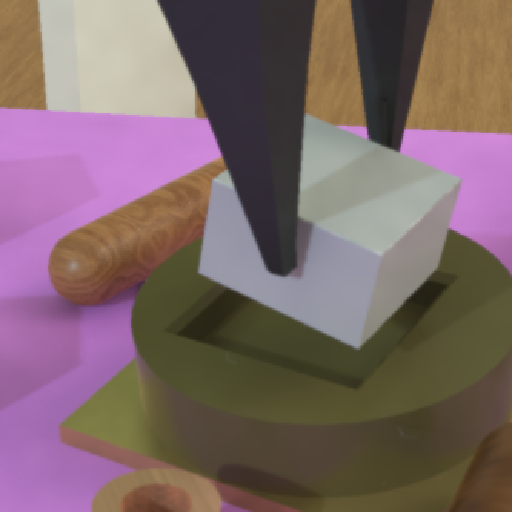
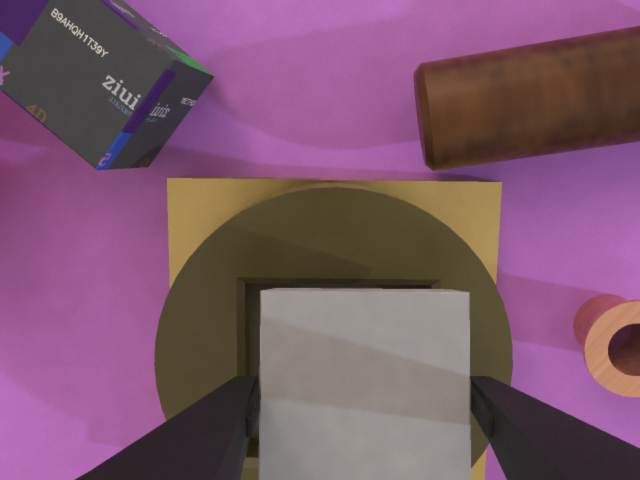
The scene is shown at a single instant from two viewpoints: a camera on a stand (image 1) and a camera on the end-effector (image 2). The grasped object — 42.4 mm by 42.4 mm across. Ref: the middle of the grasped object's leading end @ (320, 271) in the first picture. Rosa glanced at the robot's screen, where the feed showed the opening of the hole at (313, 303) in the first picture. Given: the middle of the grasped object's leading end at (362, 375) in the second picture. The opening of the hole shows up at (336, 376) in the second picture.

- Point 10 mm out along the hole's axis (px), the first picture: (312, 268)
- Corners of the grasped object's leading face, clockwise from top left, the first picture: (198, 273), (288, 202), (437, 269), (358, 350)
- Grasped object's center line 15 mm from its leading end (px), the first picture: (332, 218)
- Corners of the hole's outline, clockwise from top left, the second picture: (243, 284), (433, 287), (425, 463), (245, 461)
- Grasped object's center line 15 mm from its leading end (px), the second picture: (363, 387)
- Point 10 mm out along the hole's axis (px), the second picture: (338, 391)
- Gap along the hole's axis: 14.1 mm
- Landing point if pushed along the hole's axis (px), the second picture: (358, 355)
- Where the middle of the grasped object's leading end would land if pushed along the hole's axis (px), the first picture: (322, 320)

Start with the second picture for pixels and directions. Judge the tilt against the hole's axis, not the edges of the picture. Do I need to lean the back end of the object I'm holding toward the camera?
No.

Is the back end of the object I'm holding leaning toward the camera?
Yes.

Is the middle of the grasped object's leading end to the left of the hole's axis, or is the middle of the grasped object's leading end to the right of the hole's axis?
Right

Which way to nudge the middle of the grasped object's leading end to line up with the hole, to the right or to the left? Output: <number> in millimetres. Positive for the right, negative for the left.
-6.5

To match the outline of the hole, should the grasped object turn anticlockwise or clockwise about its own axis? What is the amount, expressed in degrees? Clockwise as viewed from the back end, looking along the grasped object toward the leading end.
Clockwise, 1°

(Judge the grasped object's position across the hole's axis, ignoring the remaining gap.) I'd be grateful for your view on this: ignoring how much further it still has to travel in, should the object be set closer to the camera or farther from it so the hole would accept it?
farther

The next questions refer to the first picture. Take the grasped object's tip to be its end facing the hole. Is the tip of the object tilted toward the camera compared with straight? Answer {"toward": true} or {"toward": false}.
{"toward": false}
